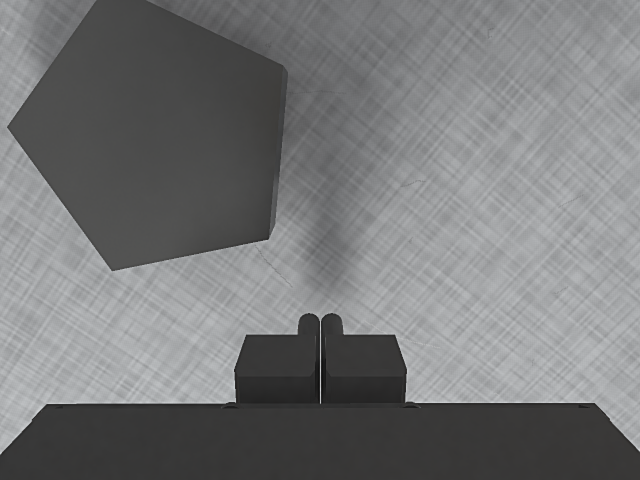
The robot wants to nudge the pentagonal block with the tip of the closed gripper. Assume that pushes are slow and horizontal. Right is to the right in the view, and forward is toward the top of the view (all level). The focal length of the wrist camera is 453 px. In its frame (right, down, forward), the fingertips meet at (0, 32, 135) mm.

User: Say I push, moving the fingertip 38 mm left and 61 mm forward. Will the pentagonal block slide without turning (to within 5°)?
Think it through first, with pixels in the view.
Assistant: The push goes from (320, 346) to (178, 137).
In the view, it goes mostly up.
The center of mass is at (167, 141). Projected to the push's height, it's at (163, 142).
The push's line passes right of the center of mass.
Pushing up, right of the center of mass, turns it counterclockwise.
Answer: No.

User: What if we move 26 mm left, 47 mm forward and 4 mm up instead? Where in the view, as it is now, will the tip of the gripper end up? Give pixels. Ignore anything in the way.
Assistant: (222, 193)

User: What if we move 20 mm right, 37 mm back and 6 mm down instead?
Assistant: (379, 436)

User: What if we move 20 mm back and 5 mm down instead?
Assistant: (320, 394)
